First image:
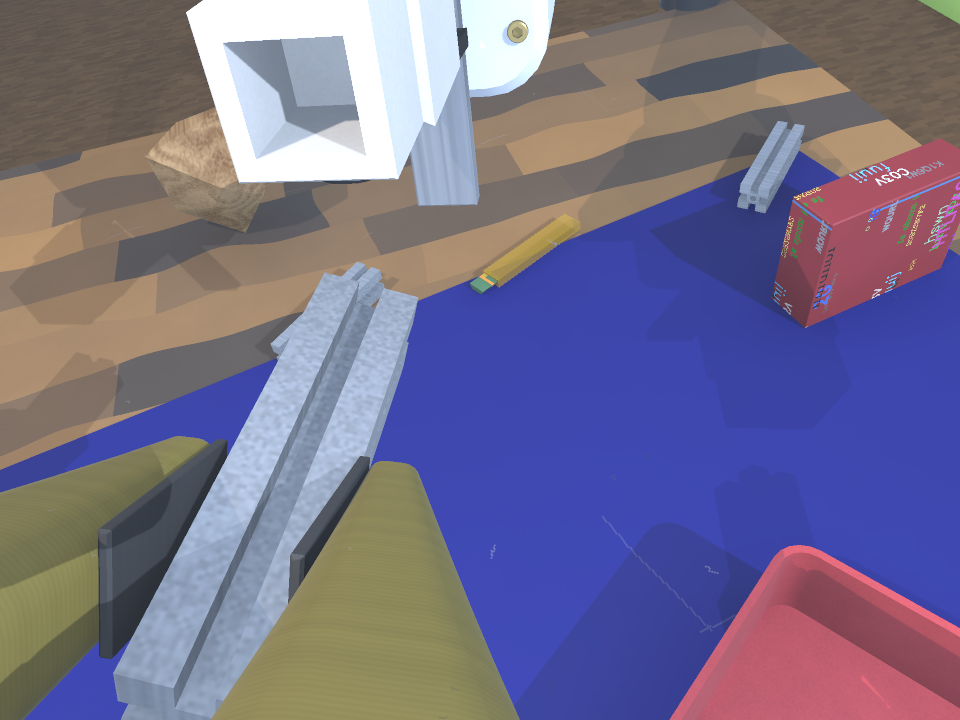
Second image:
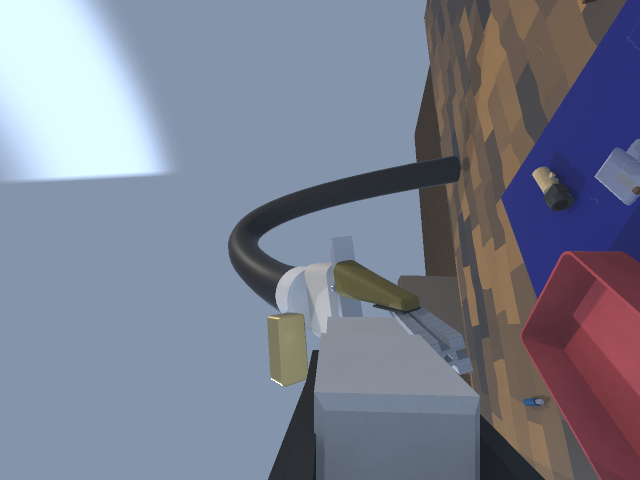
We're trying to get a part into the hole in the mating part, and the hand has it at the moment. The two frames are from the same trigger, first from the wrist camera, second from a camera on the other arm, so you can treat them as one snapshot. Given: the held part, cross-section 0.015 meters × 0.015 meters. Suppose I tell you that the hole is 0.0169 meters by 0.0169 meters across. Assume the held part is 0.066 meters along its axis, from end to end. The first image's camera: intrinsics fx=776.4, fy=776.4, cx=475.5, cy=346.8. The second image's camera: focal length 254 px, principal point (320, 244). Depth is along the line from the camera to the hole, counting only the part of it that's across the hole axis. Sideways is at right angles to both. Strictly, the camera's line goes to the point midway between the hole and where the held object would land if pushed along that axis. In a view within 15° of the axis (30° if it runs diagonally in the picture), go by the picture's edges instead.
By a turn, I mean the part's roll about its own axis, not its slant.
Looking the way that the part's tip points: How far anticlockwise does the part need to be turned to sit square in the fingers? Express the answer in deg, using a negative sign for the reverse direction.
+10.4
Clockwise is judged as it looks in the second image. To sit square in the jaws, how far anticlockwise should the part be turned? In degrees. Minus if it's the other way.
-10.4
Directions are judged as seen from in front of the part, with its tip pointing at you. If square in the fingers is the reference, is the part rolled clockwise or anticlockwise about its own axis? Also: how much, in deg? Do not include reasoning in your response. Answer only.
10.4° anticlockwise
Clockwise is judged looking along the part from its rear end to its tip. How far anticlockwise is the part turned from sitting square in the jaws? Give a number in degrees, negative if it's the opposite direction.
-10.4
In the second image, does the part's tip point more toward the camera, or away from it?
Toward
